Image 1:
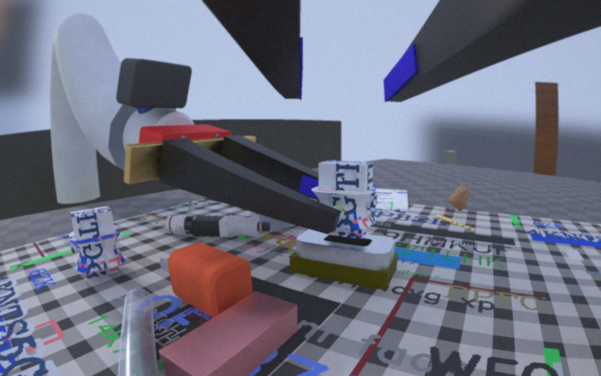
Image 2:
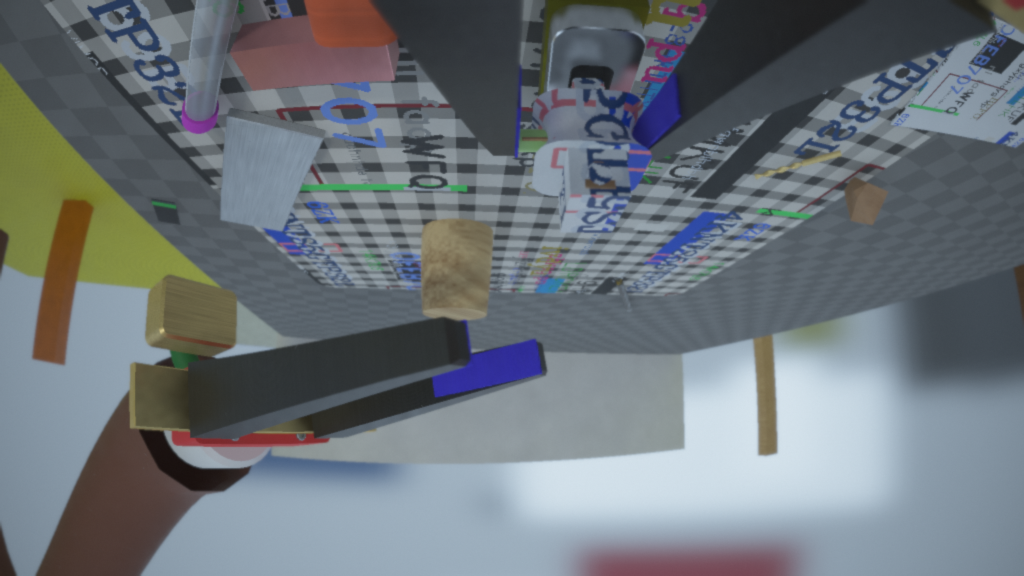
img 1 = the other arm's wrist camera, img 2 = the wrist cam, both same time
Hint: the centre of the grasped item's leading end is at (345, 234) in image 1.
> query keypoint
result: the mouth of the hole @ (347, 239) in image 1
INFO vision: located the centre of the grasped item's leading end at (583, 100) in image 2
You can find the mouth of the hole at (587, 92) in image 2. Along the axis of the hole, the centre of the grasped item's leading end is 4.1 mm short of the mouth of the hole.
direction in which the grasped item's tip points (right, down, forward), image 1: [0.02, 0.98, 0.18]
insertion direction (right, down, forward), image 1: [0.01, 0.98, 0.18]
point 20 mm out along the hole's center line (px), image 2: (592, 143)
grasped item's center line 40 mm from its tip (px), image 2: (592, 214)
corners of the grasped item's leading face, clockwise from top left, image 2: (573, 77), (603, 79), (591, 120), (565, 119)
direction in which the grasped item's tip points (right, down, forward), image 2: [0.00, -0.97, 0.26]
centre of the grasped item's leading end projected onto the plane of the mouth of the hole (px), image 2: (582, 90)
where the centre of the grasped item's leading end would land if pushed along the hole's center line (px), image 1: (345, 240)
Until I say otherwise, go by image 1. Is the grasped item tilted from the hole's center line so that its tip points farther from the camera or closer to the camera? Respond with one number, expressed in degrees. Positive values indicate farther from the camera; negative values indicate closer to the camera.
0
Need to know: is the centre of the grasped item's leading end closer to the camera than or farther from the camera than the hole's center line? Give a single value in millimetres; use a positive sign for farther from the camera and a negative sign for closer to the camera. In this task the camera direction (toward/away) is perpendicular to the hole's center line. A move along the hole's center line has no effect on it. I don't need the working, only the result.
-1
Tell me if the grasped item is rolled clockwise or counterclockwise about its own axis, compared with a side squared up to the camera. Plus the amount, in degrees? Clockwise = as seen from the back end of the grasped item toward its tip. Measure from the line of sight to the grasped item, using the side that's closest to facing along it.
clockwise, 19 degrees
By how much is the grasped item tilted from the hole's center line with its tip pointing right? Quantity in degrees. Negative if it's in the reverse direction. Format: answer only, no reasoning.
0
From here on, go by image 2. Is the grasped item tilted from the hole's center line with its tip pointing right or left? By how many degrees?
0 degrees
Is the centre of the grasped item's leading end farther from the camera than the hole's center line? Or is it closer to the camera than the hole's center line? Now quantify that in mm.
closer, 1 mm
